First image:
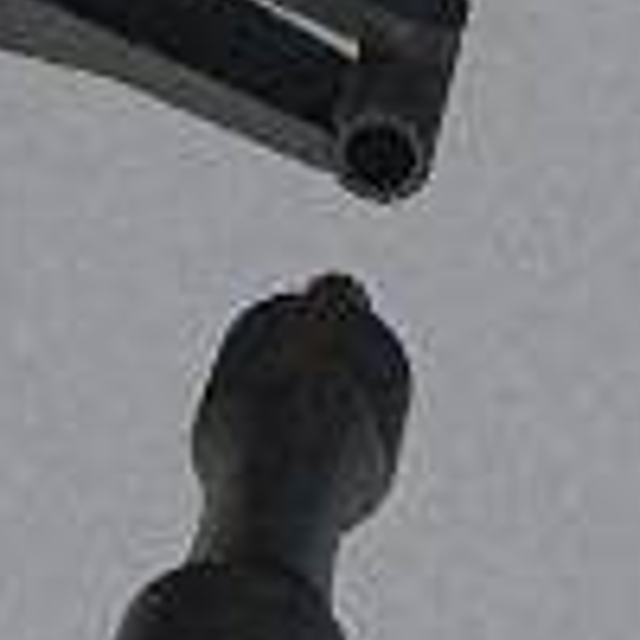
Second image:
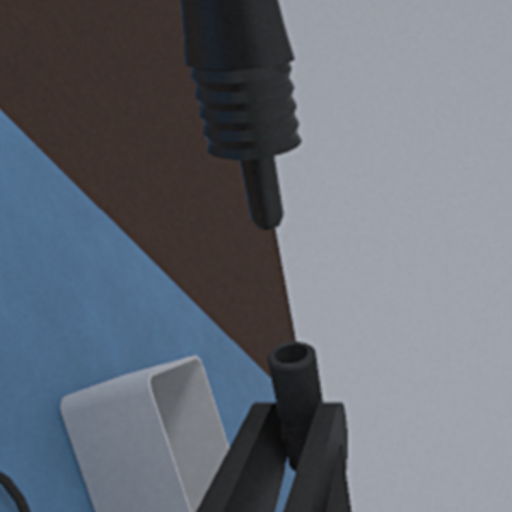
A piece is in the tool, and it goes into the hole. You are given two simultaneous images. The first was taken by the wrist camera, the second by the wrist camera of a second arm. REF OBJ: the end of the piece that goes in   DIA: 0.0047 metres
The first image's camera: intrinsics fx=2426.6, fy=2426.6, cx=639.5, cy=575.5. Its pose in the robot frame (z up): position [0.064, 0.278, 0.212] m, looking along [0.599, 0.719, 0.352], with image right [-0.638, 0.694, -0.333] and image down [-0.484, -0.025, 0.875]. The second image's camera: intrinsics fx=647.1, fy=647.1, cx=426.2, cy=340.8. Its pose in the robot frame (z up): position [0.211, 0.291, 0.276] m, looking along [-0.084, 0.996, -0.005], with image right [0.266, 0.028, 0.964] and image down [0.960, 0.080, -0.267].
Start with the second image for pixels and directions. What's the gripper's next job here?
It's lined up and straight, so slide it straight in.
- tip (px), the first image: (339, 295)
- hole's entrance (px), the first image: (379, 157)
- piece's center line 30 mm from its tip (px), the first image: (268, 540)
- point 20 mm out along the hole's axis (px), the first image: (343, 279)
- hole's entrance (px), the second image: (291, 353)
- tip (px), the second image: (268, 225)
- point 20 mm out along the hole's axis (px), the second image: (271, 240)
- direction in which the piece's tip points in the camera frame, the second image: [0.02, 0.82, 0.57]
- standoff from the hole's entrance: 22.3 mm
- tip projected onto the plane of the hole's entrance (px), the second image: (291, 353)
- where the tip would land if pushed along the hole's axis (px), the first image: (379, 157)
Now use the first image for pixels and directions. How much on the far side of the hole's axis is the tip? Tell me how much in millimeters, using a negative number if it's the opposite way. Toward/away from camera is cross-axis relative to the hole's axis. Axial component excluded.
0.0
